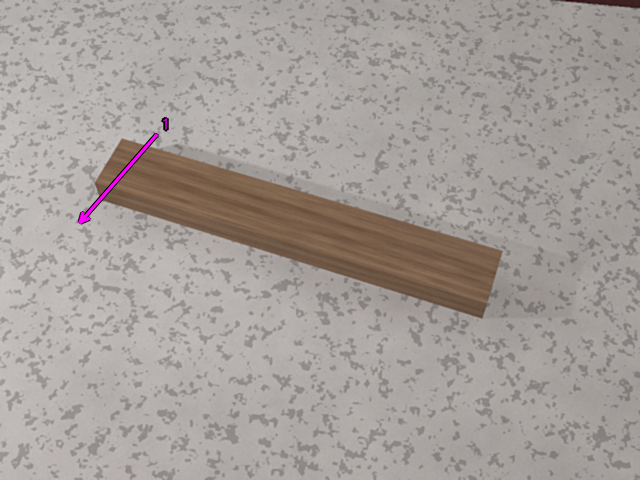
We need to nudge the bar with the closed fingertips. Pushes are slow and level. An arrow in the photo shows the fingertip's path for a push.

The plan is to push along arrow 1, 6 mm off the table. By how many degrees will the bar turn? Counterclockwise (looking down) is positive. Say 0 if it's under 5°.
21

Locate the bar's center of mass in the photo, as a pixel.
[294, 224]
